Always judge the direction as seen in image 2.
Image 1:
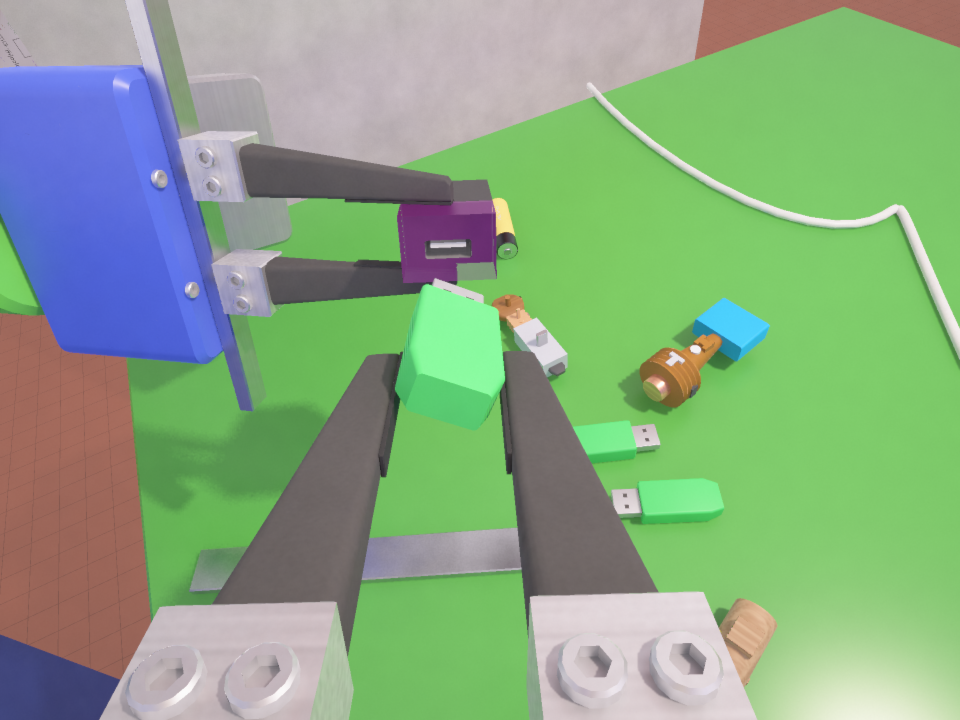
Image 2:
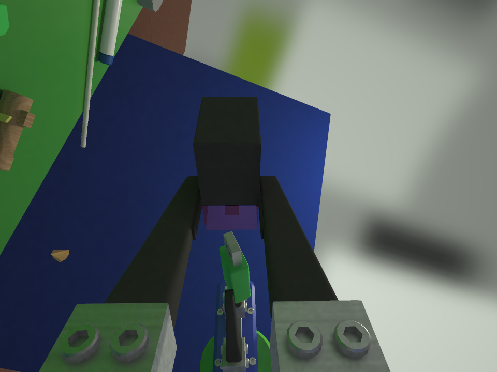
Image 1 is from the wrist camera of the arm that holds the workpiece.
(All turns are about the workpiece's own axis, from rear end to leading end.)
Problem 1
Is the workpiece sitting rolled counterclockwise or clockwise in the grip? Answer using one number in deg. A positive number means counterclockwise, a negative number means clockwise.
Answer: 21.5
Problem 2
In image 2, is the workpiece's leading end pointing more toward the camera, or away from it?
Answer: Toward
